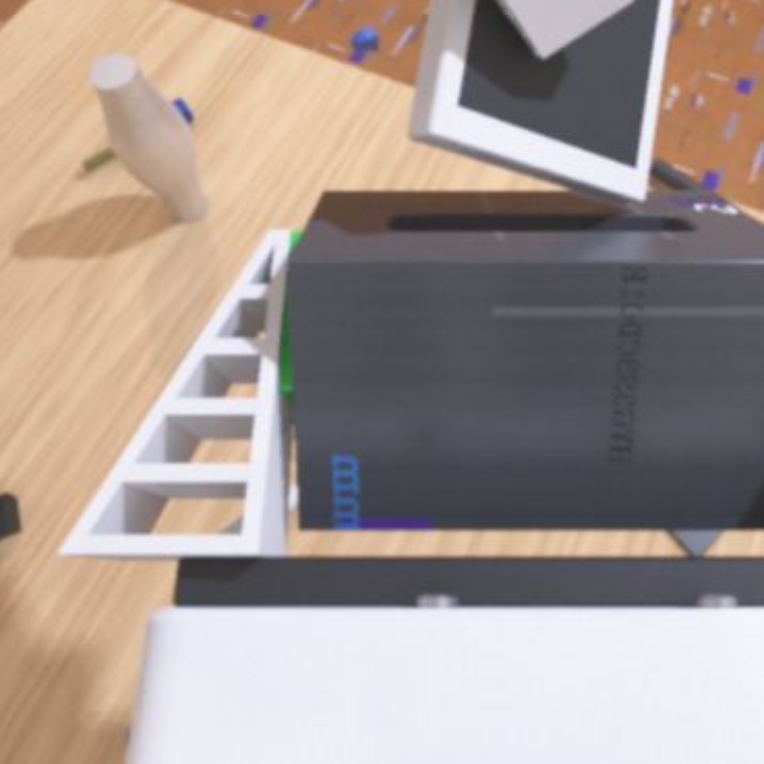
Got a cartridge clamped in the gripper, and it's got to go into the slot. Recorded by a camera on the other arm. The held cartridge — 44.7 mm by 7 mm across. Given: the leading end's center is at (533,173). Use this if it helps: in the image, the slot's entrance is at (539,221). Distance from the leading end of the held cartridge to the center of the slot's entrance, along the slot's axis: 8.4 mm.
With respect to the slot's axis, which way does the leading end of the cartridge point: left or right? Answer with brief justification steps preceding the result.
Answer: Leading end at (533,173)
10 mm back along its center line: (543,112)
If it were straight, that would be at (536,109)
The difference has a component of 7.2 px right
At about 6.51 px/mm, that's 7.2 / 6.51 = 1.1 mm
Its tail end leans asin(1.1 / 10) = 6° that way, so its leading end points left
Final answer: Left
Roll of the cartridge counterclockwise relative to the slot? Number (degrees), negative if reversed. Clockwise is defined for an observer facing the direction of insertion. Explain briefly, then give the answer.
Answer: Across its leading end, its midline runs from (418,137) to (628,203)
Matched to the slot, that would run from (396,148) to (671,198)
So it's rolled about 31° counterclockwise
Final answer: +31
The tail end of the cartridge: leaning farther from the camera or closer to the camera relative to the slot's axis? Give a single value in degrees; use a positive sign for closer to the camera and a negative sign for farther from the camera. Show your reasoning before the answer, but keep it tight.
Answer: If it were straight, the cartridge would be seen about 79° from end-on
It's seen about 101° from end-on
Its tail end leans 101 - 79 = 22° farther from the camera, so its leading end points closer to the camera
Final answer: -22
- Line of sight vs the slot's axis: 75 deg
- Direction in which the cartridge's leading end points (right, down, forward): [-0.17, 0.98, -0.12]
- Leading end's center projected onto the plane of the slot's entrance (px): (531,225)
